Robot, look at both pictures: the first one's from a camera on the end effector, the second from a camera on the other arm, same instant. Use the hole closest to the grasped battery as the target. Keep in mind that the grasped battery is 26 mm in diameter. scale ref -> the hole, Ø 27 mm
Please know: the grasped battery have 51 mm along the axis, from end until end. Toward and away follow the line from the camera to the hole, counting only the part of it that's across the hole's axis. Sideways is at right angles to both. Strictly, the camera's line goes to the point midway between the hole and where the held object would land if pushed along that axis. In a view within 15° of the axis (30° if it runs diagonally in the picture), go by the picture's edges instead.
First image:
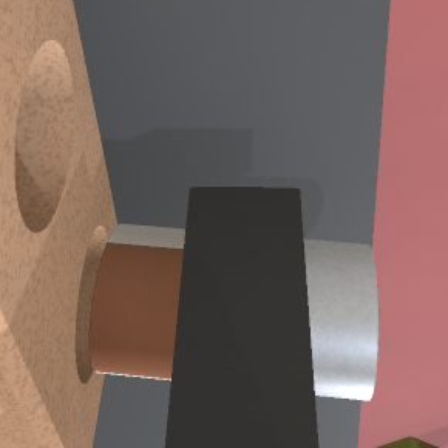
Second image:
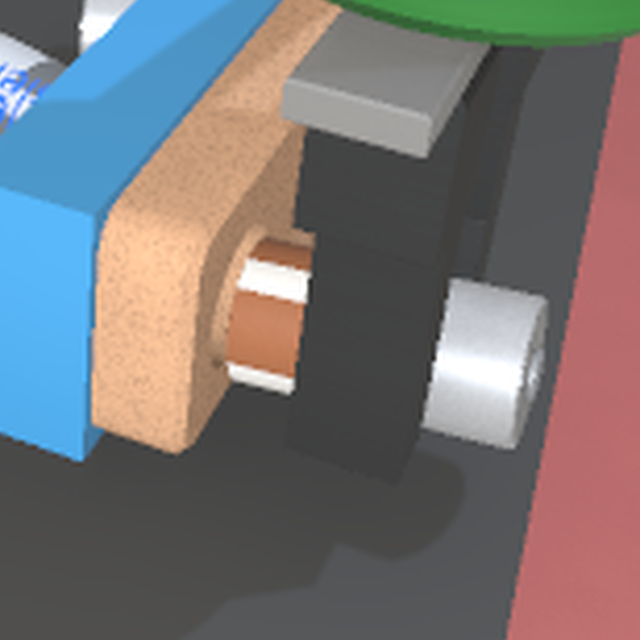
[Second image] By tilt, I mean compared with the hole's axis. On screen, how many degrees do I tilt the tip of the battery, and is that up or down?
4°, up
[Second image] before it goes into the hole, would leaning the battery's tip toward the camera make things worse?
no
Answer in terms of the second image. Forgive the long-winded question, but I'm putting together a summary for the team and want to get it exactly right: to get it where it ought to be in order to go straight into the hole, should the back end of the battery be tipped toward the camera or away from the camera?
Away
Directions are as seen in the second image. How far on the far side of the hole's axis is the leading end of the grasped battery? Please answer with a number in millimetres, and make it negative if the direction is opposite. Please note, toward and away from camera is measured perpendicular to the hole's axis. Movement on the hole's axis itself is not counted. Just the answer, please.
0.5
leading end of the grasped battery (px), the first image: x=109, y=294
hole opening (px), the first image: x=94, y=300
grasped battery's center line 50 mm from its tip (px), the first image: x=369, y=318
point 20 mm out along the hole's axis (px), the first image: x=198, y=301
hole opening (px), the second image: x=239, y=294
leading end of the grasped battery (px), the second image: x=250, y=308
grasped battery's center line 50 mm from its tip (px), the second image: x=530, y=373
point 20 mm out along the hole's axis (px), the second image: x=345, y=328
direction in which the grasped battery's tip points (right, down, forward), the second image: [-0.93, -0.19, 0.32]
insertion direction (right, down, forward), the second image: [-0.92, -0.27, 0.28]
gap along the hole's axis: 2.6 mm
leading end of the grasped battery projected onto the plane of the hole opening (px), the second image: x=237, y=303
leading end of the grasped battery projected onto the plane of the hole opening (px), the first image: x=96, y=294
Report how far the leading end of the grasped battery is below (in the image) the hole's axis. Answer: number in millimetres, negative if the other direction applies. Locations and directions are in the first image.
-1.1
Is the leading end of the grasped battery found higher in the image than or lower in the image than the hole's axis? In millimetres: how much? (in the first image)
higher, 1.1 mm
